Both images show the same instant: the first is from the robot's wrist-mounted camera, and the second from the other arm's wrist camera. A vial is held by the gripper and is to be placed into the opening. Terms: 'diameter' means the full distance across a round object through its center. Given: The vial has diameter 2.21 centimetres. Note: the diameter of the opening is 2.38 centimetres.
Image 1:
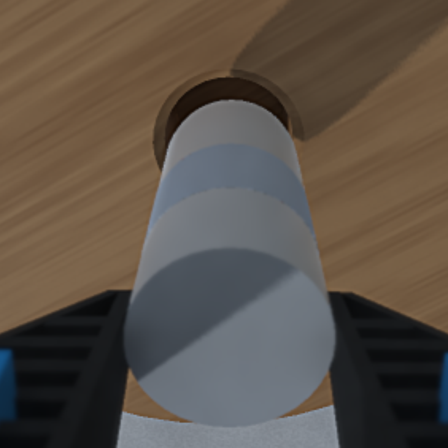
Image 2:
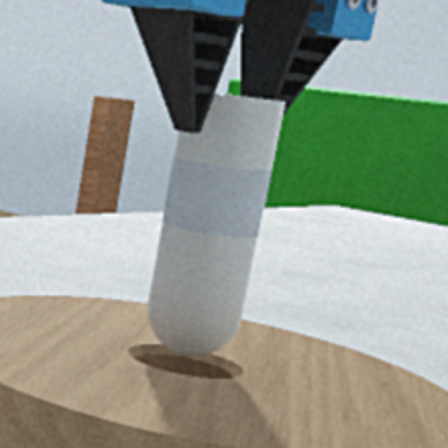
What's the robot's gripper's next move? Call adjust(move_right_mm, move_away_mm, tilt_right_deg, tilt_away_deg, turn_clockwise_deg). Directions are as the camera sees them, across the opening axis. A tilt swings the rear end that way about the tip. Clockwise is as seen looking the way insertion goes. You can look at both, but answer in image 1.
adjust(-0.6, 0.4, 0, 0, 0)
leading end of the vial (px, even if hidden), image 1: (232, 144)
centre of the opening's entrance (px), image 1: (228, 142)
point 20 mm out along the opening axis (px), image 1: (227, 184)
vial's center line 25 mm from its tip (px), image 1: (231, 199)
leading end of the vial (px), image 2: (186, 353)
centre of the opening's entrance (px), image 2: (184, 360)
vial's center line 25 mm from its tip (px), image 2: (205, 252)
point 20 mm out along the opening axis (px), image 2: (199, 280)
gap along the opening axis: 2.0 mm
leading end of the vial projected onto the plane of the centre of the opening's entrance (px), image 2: (184, 361)
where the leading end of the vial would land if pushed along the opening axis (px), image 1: (232, 140)
